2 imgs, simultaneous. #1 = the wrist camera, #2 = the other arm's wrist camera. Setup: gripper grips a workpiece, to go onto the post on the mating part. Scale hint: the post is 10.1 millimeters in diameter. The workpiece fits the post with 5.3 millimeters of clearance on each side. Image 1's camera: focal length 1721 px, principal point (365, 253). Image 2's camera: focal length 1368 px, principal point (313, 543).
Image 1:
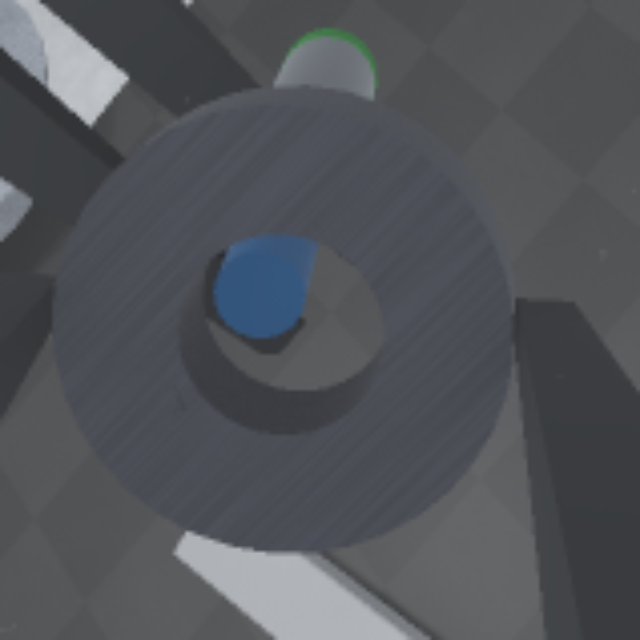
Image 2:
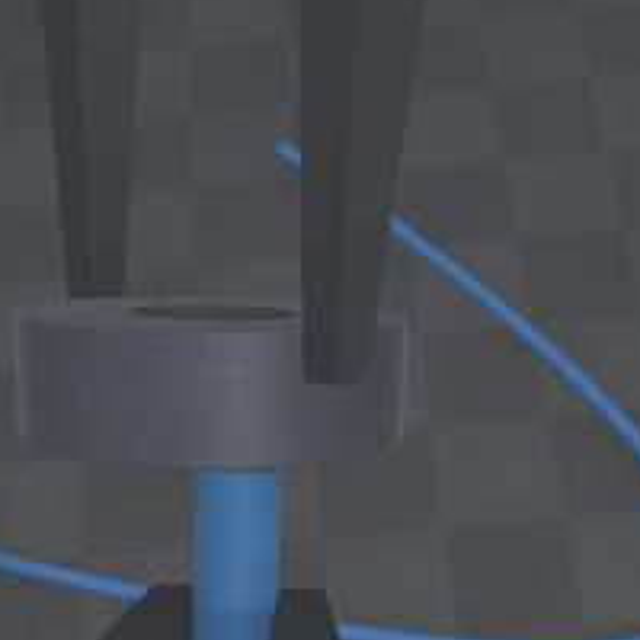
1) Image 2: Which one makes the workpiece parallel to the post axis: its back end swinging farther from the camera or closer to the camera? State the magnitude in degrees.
4° farther
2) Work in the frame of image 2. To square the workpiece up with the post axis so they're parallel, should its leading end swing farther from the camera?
no
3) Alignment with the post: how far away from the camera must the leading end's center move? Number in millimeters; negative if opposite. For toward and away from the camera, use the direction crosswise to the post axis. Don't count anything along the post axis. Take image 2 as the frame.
-3.3
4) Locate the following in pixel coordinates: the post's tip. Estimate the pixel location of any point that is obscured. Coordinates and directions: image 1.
(259, 294)
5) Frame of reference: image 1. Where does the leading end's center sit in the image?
(298, 299)
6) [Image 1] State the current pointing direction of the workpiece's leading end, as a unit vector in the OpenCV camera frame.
[0.08, -0.23, 0.97]
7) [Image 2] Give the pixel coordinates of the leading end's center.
(212, 432)
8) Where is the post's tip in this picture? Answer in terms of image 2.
(238, 467)
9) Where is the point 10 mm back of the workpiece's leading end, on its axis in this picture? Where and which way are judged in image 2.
(213, 351)
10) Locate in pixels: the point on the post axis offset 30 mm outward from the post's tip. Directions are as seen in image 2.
(246, 212)
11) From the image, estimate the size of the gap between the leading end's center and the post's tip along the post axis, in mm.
3.7
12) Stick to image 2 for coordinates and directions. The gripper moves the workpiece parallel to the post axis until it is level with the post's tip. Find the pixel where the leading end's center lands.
(211, 462)
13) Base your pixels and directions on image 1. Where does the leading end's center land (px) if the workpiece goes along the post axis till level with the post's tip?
(300, 288)
